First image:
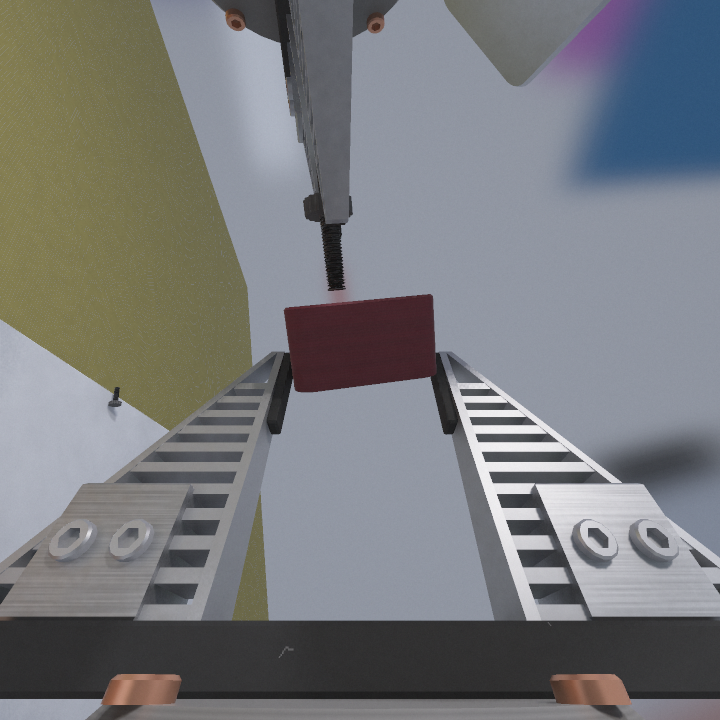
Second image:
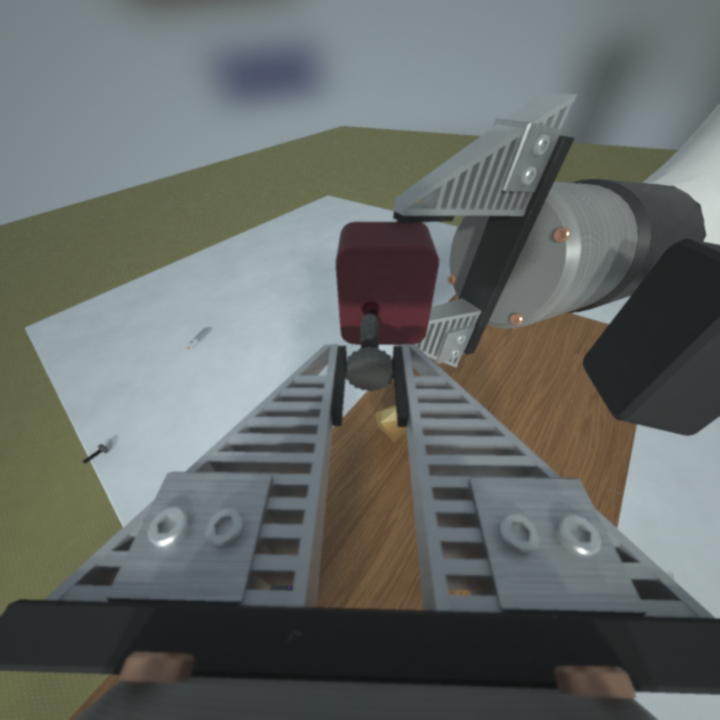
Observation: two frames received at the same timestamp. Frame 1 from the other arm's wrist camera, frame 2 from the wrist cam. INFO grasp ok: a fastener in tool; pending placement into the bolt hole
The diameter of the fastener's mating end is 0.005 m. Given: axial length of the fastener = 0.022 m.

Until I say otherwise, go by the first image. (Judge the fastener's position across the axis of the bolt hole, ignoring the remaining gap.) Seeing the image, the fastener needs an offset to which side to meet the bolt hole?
The right
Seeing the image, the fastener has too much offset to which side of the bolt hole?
The left
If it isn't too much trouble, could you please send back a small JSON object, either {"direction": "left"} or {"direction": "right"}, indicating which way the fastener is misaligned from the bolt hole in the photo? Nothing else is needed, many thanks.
{"direction": "left"}
